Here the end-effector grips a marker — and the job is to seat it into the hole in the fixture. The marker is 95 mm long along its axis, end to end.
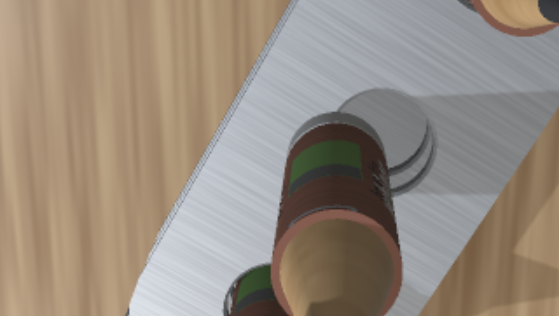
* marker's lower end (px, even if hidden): [336, 159]
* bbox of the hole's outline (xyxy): [329, 91, 433, 195]

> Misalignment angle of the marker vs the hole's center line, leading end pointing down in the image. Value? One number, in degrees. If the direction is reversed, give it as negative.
0.0

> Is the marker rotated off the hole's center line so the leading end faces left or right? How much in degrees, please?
0.0 degrees
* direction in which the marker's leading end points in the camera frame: [-0.03, -0.40, 0.91]
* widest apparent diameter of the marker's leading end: 87 px
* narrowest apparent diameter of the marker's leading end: 85 px

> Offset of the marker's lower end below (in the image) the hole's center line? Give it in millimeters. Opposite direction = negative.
0
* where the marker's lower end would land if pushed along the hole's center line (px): [336, 146]
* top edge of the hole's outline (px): [381, 91]
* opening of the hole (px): [381, 144]
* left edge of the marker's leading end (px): [292, 160]
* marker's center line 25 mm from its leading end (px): [336, 200]
